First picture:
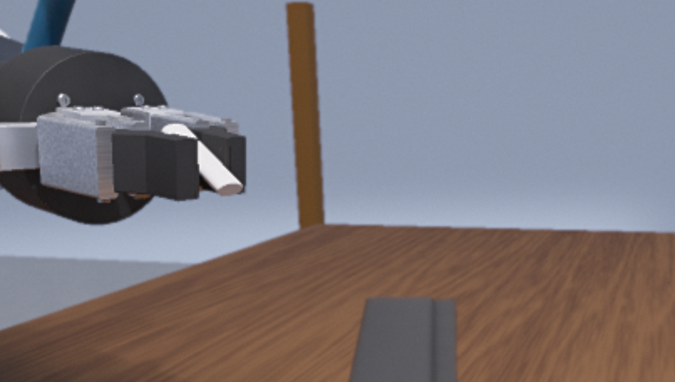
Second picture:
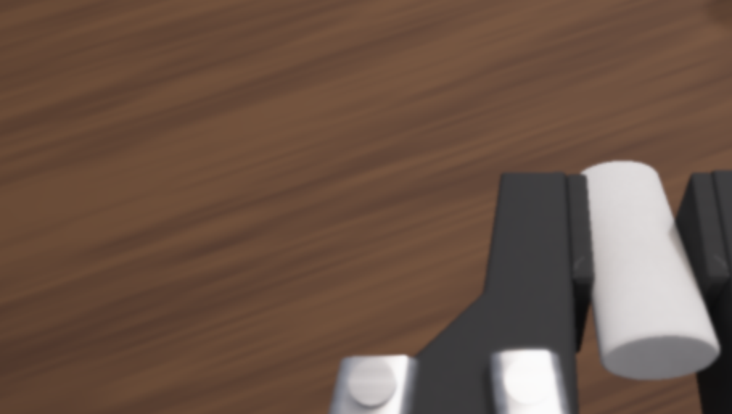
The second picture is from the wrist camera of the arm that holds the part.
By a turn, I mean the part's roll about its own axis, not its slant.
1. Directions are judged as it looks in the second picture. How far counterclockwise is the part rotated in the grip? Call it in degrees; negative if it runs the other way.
5
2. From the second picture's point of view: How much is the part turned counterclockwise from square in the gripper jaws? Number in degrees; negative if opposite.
5
